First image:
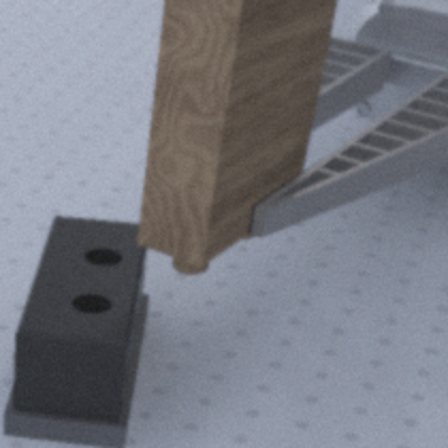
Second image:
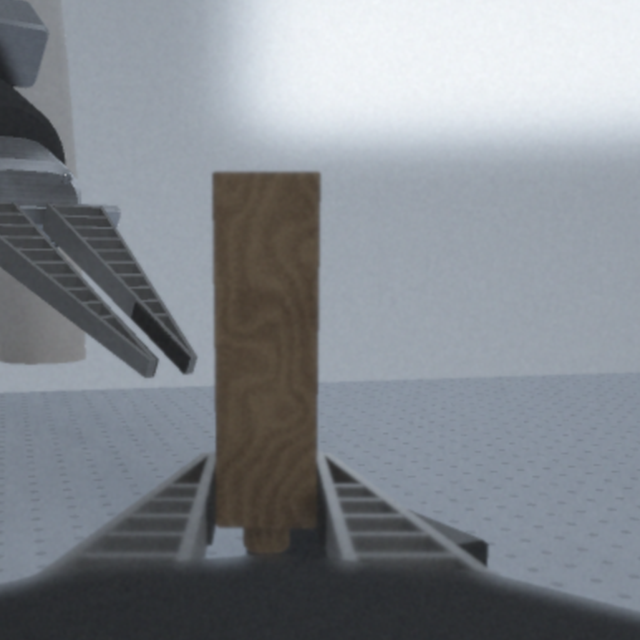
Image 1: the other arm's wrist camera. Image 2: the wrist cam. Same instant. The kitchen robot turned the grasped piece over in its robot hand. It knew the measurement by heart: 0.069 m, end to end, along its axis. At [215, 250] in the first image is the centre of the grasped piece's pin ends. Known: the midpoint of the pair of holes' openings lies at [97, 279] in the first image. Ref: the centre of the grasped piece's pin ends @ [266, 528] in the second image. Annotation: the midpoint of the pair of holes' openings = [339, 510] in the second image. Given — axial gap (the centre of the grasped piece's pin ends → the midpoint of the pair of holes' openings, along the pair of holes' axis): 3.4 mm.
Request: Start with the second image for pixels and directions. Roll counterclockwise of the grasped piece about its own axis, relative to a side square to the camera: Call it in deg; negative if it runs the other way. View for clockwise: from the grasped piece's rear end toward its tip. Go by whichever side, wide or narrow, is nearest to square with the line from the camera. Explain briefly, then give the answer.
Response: Across its tip, its midline runs from [245, 528] to [287, 528]
Square to the camera, that would run from [245, 528] to [287, 528]
So it's rolled about 0°
Final answer: 0

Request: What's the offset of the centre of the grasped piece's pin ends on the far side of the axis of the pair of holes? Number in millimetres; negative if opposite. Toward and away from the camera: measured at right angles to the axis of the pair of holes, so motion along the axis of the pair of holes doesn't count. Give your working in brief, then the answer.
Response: The second image: tip at [266, 528], pair of holes at [339, 510]
The first image: tip at [215, 250], pair of holes at [97, 279]
Let g be the gap along the axis, d the offset away from the second image's camera, and s the offset to the right in the second image
s ≈ -16.0 mm
In the second image it looks -4.4 mm out along the axis: 0.96 g + 0.27 d + 0.01 s = -4.4
In the first image it looks 9.1 mm out along the axis: 0.88 g - 0.39 d + 0.27 s = 9.1
Solving: g = 3.2 mm, d = -27.1 mm
Final answer: -27.1

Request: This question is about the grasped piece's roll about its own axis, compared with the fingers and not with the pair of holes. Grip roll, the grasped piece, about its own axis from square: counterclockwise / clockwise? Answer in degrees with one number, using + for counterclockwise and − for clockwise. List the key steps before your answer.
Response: Across its tip, its midline runs from [245, 528] to [287, 528]
Square in the fingers, that would run from [245, 528] to [287, 528]
So it's rolled about 0°
Final answer: 0

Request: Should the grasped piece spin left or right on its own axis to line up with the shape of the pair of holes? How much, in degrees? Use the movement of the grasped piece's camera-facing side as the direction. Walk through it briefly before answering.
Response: Across its tip, its midline runs from [245, 528] to [287, 528]
Matched to the pair of holes, that would run from [247, 531] to [284, 526]
So it's rolled about 28° left
Final answer: 28° right

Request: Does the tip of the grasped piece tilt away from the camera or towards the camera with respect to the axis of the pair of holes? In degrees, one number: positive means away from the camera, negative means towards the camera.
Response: 0

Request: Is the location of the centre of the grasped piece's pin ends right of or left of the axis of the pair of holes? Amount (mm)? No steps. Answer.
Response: 16.0 mm left

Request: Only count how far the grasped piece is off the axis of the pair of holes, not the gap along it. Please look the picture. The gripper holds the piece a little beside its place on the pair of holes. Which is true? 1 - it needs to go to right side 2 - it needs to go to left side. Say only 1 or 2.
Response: 1
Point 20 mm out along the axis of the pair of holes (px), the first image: [104, 203]
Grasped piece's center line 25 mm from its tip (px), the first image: [230, 154]
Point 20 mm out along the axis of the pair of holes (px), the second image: [341, 426]
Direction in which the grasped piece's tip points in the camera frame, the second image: [0.00, 0.97, 0.23]
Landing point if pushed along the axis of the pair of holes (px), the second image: [266, 544]
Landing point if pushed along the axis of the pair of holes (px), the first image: [213, 262]

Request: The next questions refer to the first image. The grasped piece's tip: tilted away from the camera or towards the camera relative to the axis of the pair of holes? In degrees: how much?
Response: 0°
